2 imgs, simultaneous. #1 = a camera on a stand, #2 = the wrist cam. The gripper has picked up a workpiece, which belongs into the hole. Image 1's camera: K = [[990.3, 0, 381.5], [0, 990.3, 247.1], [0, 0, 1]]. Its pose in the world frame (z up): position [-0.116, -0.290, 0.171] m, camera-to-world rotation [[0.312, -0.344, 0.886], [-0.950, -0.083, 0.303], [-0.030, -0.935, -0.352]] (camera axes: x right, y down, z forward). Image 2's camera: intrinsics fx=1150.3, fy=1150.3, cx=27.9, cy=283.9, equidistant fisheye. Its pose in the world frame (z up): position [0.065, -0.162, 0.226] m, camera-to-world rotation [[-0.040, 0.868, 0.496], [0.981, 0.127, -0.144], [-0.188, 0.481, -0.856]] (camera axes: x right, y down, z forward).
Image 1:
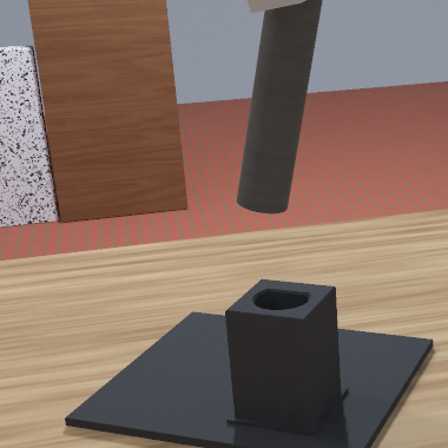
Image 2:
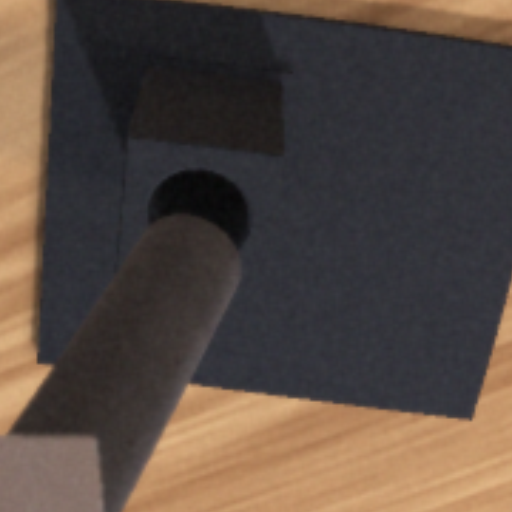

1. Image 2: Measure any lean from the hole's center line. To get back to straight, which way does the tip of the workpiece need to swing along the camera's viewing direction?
Away from the camera

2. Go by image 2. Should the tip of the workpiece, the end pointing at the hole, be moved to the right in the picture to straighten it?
No

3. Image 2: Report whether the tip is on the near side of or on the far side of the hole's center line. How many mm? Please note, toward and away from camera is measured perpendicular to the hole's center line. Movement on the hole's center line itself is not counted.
Near side, 9.4 mm

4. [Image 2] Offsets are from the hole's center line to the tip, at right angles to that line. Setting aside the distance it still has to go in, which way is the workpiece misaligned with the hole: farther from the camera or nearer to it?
Nearer

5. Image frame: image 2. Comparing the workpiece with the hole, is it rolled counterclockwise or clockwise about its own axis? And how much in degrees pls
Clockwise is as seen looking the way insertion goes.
Counterclockwise, 1 degree
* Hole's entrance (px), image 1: (281, 297)
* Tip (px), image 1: (262, 204)
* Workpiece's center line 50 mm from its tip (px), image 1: (287, 41)
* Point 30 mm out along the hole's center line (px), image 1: (275, 210)
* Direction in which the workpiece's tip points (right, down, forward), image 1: [-0.19, 0.92, 0.35]
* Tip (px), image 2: (188, 262)
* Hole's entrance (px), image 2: (197, 217)
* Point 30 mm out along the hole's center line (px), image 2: (185, 301)
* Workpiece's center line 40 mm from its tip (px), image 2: (91, 426)
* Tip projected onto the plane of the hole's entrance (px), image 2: (202, 168)
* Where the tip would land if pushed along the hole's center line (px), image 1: (270, 309)

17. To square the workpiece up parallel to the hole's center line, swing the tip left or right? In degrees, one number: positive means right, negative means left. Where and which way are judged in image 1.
13

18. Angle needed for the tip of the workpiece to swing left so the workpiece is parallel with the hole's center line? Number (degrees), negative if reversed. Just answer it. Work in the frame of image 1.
-13
